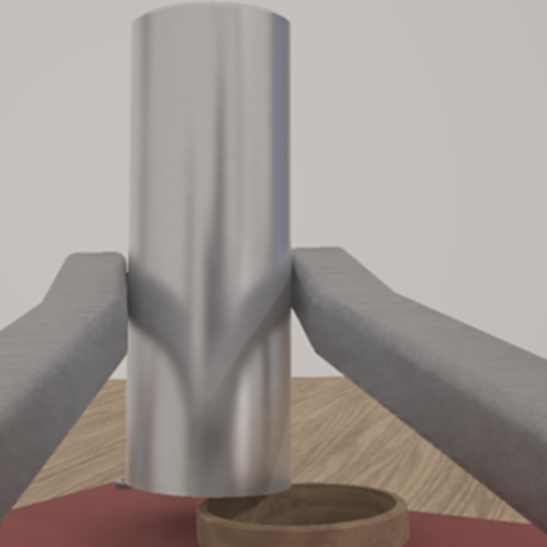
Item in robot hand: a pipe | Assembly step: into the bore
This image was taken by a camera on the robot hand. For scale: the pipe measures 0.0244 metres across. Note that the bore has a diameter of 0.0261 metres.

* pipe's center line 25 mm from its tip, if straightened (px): (198,311)
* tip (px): (208,482)
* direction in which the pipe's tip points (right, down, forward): [-0.01, 1.00, -0.09]
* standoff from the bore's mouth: 1.5 mm
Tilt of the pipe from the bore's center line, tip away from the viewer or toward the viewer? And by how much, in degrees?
2° toward
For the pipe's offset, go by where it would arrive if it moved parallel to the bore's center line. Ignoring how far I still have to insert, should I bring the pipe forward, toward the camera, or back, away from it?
I should bring it forward.
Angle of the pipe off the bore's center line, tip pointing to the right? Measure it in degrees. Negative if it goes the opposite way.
-4
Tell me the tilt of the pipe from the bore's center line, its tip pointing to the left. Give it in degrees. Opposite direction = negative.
4
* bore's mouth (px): (300,503)
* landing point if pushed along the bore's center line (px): (208,493)
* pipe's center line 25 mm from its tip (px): (209,311)
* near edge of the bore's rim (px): (305,525)
